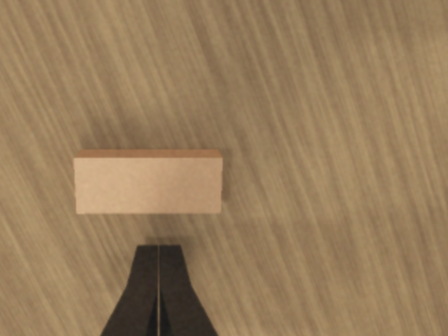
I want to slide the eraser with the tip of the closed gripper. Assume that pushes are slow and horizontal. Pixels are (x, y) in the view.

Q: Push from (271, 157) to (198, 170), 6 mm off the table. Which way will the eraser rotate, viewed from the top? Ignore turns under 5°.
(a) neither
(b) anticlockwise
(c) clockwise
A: a
